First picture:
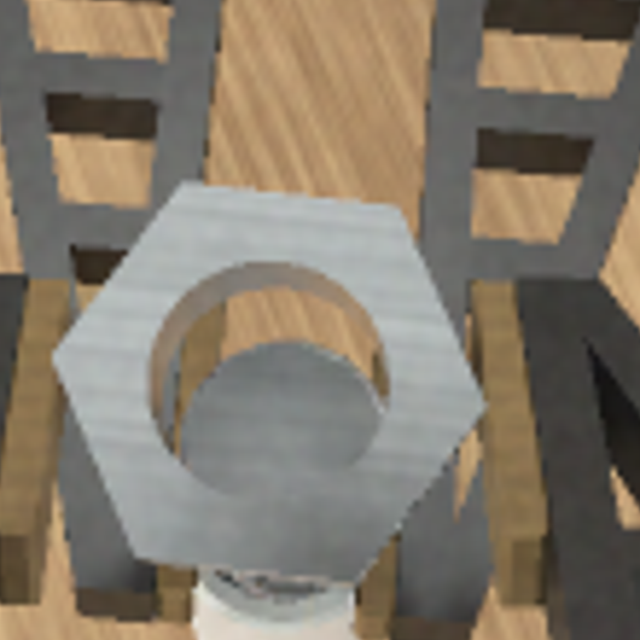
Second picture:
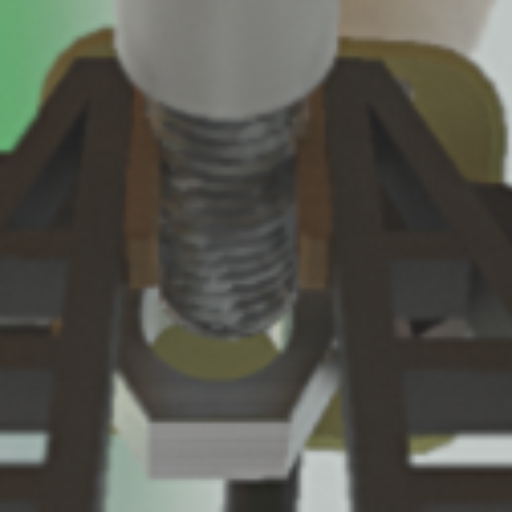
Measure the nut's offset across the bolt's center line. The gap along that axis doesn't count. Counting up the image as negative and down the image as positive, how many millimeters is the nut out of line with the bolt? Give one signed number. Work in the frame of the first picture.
-2.2 mm
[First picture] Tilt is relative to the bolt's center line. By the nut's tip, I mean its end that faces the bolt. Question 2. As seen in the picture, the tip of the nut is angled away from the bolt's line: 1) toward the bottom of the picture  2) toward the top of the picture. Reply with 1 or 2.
2
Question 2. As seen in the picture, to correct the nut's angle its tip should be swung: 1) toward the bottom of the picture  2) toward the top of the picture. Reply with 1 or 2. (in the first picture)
1
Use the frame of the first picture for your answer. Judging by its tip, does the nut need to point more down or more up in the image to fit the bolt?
down
